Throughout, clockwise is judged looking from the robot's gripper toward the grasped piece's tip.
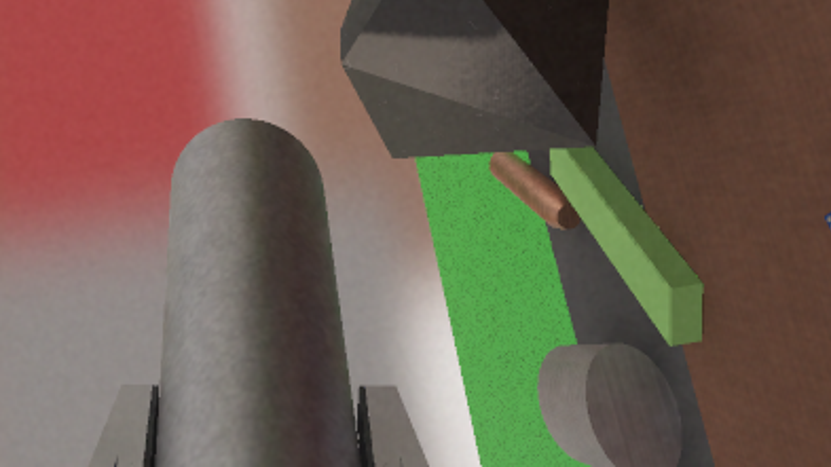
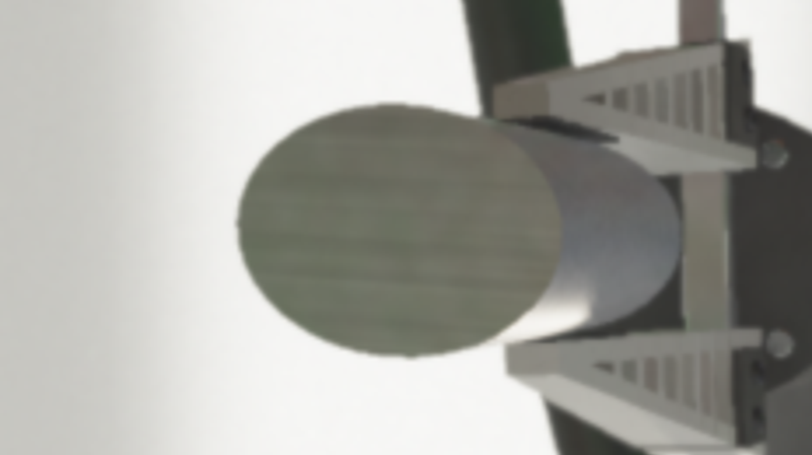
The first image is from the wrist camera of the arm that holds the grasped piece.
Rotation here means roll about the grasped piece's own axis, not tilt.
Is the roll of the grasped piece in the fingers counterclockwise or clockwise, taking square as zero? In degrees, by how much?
counterclockwise, 6°
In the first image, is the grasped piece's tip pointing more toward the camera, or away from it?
away
